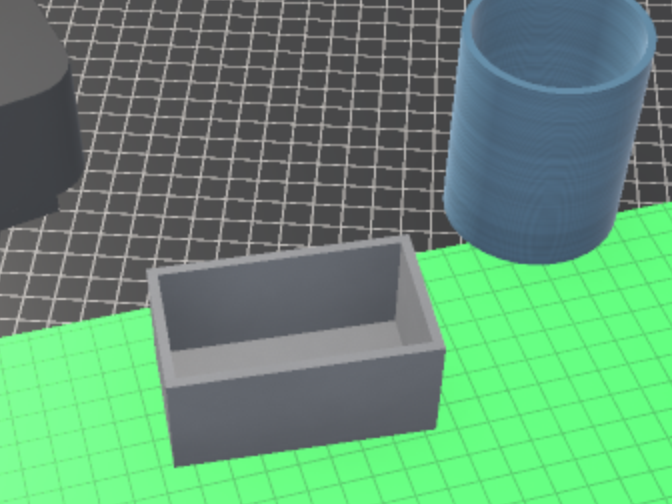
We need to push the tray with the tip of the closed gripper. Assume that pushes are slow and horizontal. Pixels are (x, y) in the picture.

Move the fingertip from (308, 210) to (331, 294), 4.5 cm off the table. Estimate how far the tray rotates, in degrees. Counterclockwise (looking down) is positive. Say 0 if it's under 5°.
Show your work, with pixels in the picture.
In the picture, it goes mostly down.
The center of mass is at (292, 357). Projected to the push's height, it's at (292, 315).
The push's line passes right of the center of mass.
Pushing down, right of the center of mass, turns it clockwise.
Answer: -21
